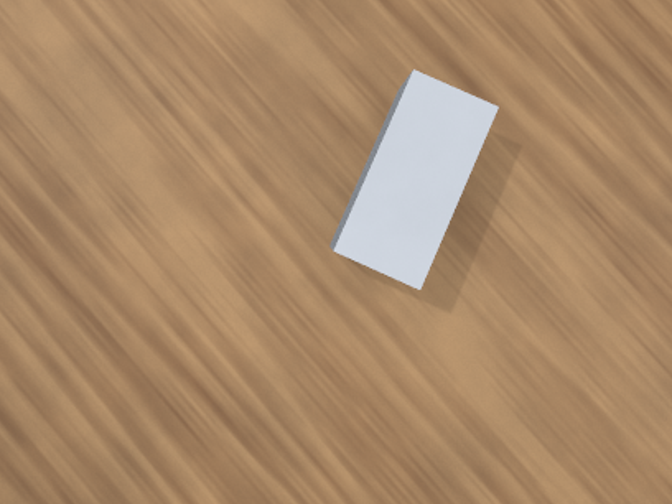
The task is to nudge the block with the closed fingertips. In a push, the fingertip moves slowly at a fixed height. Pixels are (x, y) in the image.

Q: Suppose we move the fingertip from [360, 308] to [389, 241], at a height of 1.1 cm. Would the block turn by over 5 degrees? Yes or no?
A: No
